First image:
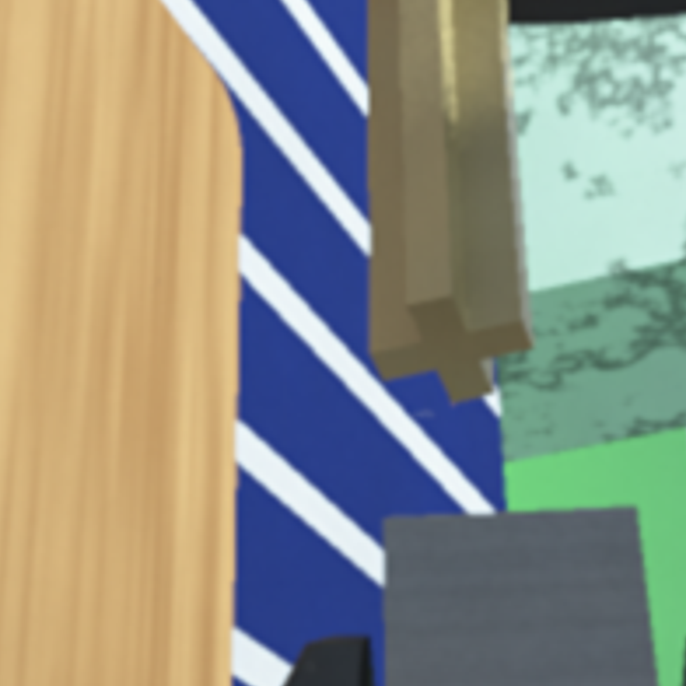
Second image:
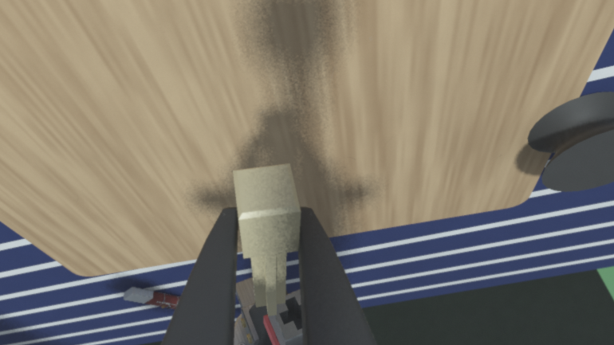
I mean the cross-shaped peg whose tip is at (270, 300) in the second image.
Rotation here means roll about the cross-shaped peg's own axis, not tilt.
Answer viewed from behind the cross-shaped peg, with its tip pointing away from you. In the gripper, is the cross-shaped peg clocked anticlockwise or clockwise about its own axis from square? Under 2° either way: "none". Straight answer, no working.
Anticlockwise

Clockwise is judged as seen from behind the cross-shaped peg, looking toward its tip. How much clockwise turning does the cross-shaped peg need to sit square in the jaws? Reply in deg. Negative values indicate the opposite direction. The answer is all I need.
8

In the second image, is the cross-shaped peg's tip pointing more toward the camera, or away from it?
Away

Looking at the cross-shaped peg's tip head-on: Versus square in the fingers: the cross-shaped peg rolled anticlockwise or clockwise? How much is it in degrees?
8° clockwise
